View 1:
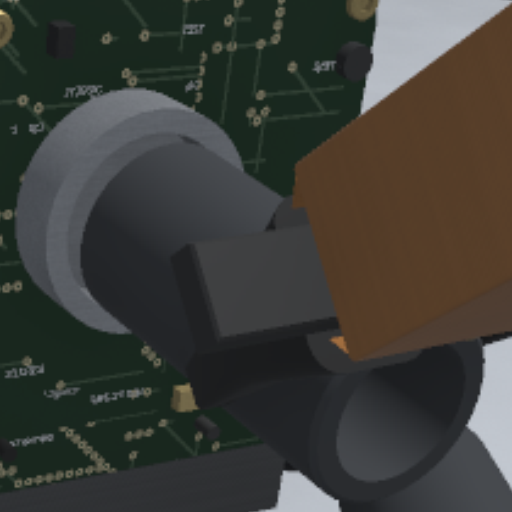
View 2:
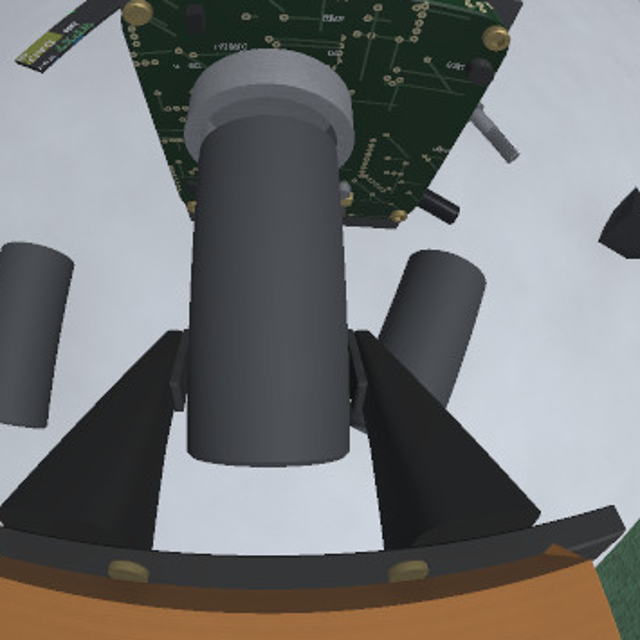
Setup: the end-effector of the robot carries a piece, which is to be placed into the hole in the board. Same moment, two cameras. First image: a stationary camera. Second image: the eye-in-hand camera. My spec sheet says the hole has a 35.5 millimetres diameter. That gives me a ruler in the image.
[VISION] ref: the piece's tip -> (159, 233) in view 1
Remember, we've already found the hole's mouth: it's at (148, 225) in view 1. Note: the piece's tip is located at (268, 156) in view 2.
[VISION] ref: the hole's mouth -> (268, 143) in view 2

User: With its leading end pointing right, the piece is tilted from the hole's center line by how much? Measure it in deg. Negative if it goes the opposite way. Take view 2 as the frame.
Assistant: -2
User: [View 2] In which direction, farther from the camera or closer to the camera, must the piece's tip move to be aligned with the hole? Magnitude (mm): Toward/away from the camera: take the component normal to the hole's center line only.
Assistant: 0.0 mm
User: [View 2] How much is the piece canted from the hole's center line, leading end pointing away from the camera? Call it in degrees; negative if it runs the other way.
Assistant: -3
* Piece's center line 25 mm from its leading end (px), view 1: (234, 288)
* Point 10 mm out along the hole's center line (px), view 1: (175, 243)
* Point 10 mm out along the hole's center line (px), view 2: (267, 174)
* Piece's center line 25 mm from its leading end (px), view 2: (268, 246)
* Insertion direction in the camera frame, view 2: [0.04, -0.97, 0.26]
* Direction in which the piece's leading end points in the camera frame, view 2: [0.00, -0.98, 0.20]
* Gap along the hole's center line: 4.4 mm
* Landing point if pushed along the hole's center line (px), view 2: (268, 143)
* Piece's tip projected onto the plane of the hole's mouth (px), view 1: (148, 225)
